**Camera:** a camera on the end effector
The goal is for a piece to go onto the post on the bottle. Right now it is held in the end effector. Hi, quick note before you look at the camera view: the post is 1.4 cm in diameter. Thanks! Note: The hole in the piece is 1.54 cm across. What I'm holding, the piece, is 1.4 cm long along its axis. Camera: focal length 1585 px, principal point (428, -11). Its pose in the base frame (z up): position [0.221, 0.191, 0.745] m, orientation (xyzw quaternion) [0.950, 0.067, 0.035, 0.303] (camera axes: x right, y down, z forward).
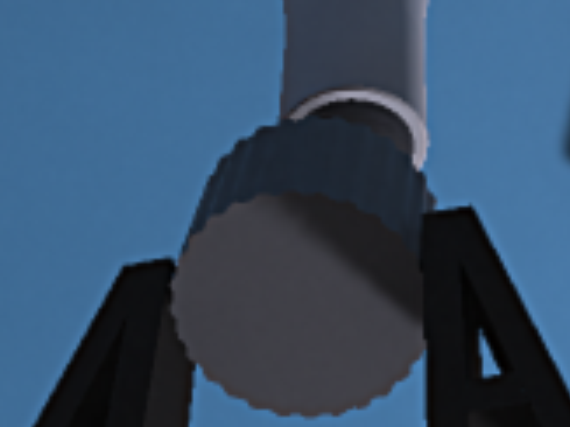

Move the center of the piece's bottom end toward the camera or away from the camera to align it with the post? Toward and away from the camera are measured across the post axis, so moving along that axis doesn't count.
toward

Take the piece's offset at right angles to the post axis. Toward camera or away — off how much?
0.9 mm away from the camera.

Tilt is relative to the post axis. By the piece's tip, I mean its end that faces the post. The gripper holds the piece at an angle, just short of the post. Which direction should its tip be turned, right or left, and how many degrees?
Left, 5 degrees

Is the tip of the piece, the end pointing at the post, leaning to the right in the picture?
Yes

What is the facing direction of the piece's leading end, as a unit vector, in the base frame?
[0.11, -0.24, -0.97]

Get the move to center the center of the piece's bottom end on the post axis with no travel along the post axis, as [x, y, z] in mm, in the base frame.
[2.6, 1.2, 0.0]

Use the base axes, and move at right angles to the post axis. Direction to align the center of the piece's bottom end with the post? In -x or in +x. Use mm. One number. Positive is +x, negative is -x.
2.6

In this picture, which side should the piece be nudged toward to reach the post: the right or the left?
It should be nudged toward the right.

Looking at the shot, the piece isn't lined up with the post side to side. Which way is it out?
Left

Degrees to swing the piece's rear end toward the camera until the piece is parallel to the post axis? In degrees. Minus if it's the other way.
-14

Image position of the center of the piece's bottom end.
(319, 224)

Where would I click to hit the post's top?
(352, 146)

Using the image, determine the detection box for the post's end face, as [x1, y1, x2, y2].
[276, 87, 427, 202]

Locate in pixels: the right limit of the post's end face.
(427, 148)

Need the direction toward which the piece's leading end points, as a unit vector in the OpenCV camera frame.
[0.05, -0.36, 0.93]

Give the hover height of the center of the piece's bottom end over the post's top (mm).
9.3 mm

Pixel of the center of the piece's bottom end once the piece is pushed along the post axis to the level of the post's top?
(323, 153)

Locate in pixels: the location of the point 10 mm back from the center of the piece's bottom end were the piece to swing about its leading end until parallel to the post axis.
(316, 309)
